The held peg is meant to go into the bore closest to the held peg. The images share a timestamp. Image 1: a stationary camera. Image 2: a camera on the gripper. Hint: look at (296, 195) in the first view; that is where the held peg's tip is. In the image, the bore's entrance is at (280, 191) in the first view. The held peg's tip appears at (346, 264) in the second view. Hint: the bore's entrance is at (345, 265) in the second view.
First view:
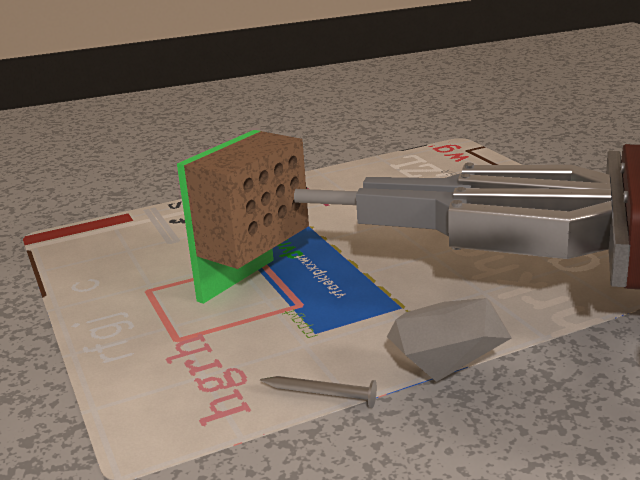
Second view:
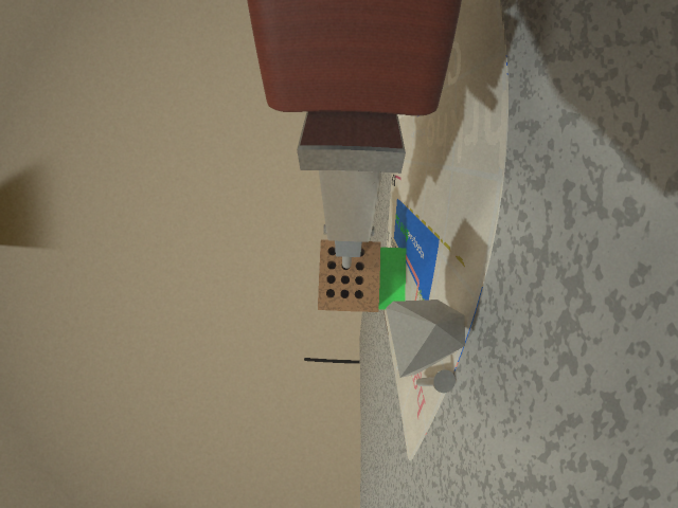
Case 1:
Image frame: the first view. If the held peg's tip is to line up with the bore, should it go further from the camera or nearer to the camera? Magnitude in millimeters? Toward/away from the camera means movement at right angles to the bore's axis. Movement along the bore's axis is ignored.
0.6 mm nearer

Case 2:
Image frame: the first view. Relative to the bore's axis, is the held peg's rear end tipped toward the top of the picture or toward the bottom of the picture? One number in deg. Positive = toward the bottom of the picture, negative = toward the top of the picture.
-10

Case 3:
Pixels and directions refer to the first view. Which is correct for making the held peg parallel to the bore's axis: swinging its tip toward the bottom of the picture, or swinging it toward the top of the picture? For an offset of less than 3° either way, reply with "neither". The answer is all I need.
up

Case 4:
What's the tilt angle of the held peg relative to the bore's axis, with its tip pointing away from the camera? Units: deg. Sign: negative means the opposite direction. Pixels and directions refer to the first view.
-19

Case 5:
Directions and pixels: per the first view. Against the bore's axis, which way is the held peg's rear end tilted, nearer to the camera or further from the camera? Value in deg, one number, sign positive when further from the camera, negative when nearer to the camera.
+19
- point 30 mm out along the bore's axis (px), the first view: (328, 202)
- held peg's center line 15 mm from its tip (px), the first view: (325, 196)
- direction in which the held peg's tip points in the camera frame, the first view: [-0.96, -0.06, 0.27]
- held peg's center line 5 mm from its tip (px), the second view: (346, 261)
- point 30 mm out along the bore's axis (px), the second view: (345, 262)
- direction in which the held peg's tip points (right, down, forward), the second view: [0.01, 0.48, 0.88]
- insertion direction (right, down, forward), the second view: [0.02, 0.12, 0.99]
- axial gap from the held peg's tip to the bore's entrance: 9.6 mm
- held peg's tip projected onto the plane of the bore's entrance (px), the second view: (346, 265)
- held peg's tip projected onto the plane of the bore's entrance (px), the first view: (281, 192)
